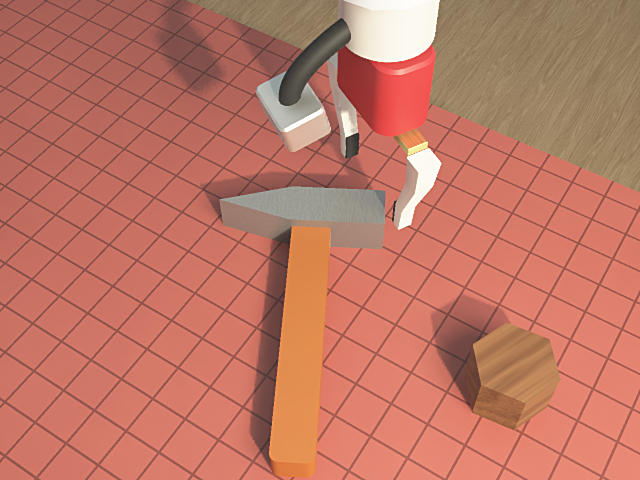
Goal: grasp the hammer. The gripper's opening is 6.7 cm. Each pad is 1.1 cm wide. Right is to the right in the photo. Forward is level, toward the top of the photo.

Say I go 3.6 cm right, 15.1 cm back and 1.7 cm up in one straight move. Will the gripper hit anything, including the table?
No.
